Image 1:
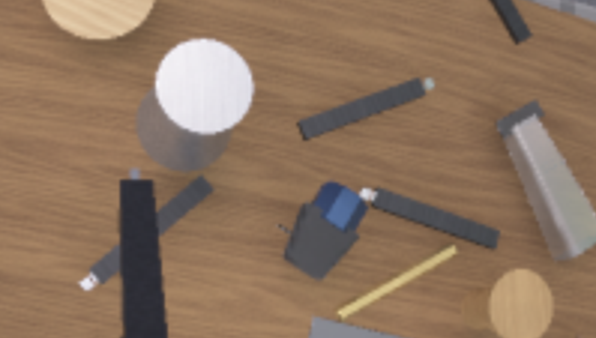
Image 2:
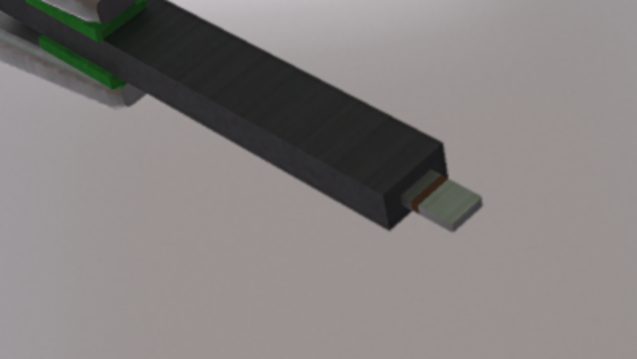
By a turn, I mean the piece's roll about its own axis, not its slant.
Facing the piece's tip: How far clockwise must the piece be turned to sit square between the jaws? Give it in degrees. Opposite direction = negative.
0.0
